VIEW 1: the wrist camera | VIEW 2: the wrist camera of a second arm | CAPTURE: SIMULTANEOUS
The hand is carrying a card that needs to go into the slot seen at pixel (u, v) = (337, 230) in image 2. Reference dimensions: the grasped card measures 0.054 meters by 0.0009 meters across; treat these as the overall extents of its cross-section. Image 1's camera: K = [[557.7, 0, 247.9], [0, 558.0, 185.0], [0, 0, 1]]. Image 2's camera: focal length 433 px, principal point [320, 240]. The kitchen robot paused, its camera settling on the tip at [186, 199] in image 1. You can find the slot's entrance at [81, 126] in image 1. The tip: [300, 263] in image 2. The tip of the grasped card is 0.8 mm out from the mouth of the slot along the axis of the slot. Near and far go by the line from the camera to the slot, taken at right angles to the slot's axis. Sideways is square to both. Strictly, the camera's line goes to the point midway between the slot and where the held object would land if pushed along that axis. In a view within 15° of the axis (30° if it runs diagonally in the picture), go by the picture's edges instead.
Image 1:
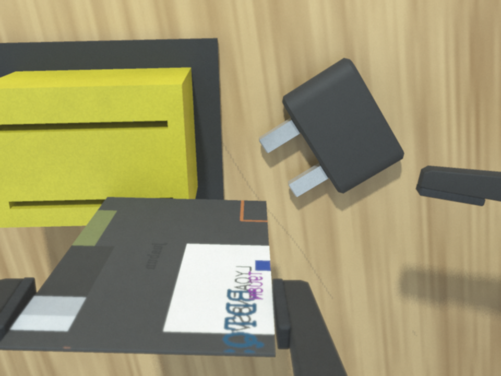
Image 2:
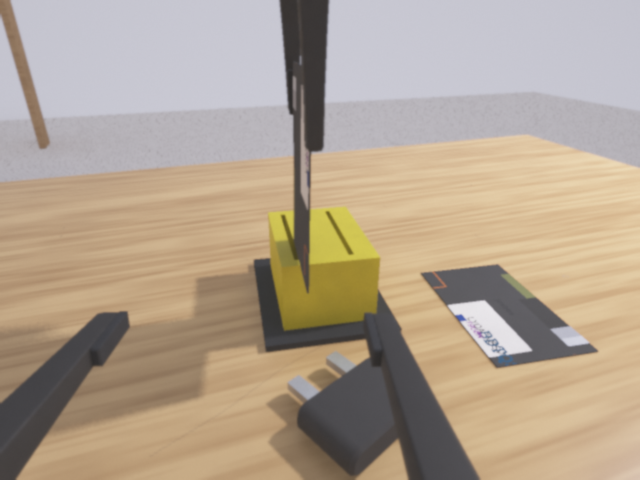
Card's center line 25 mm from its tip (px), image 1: [177, 228]
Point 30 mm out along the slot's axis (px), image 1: [52, 153]
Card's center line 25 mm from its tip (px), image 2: [300, 213]
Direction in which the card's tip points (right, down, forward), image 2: [-0.02, 0.91, 0.42]
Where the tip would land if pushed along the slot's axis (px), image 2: [300, 264]
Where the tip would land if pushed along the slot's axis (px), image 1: [187, 199]

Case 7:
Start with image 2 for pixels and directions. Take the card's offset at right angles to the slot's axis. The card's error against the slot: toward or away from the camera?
Toward

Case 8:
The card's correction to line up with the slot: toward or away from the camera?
Away

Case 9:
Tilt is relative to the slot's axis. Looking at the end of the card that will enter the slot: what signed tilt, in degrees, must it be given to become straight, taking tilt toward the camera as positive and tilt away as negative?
-2°

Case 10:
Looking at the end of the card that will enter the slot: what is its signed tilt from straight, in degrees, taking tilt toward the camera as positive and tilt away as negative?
2°

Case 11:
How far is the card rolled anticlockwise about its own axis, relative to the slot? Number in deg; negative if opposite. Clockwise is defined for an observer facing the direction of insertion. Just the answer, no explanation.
-3

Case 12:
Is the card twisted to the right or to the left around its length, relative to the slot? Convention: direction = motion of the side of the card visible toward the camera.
Left

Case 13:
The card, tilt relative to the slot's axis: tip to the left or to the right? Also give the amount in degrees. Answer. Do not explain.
1° left

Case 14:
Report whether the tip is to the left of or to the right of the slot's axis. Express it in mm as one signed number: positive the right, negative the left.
-18.8

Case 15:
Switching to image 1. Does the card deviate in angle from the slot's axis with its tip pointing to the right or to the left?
Right

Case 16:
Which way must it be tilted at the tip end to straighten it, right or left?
left

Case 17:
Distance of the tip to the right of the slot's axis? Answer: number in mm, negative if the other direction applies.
41.6

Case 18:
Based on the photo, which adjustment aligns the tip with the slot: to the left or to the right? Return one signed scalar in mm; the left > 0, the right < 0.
41.6
